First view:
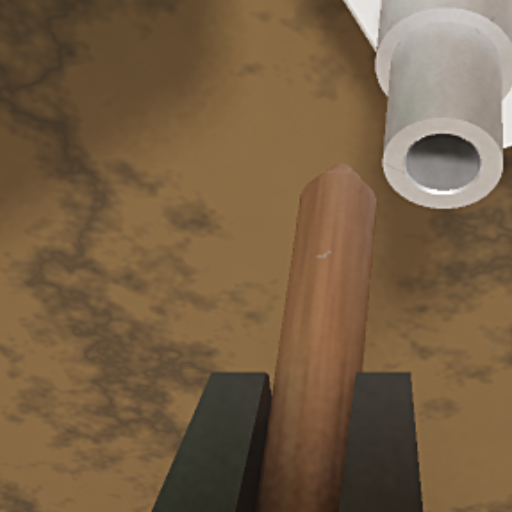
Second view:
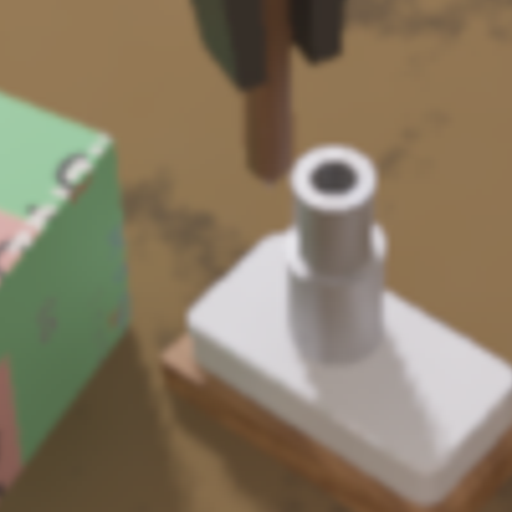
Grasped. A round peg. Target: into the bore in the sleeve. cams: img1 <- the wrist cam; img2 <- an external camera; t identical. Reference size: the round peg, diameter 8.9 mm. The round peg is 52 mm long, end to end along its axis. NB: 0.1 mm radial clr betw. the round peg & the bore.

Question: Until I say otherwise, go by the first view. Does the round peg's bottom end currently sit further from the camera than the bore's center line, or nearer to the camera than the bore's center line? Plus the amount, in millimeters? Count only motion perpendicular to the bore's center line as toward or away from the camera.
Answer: Nearer, 0.7 mm

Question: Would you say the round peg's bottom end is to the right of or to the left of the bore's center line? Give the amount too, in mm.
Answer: Left, 11.9 mm

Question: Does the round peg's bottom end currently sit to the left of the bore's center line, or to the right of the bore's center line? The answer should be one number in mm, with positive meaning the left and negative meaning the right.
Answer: 11.9

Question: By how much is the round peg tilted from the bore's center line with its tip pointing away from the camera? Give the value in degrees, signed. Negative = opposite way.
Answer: 0

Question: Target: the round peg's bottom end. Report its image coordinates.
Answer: [342, 171]

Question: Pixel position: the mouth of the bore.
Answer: [442, 164]

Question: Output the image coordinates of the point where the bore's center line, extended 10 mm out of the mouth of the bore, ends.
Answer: [440, 222]

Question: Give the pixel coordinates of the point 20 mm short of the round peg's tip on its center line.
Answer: [327, 295]

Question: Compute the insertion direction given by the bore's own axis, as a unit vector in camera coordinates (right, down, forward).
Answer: [0.04, -0.72, 0.69]

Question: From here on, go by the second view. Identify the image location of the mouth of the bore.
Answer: [333, 178]

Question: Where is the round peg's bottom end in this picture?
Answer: [270, 180]

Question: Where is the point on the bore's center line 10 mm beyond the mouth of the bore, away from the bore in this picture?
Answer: [333, 140]

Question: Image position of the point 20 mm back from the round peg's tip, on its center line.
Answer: [267, 104]

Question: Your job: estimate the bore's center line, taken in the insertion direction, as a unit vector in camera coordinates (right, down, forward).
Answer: [0.05, 0.72, 0.69]

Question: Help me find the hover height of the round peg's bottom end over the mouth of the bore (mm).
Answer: 3.5 mm

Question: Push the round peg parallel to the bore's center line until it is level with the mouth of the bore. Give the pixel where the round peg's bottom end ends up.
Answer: [271, 193]

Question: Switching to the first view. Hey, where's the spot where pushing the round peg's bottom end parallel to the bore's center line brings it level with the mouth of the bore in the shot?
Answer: [344, 152]

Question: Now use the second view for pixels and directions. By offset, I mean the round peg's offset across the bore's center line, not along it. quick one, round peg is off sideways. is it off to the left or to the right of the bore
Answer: to the left

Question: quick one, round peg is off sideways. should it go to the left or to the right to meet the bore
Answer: to the right
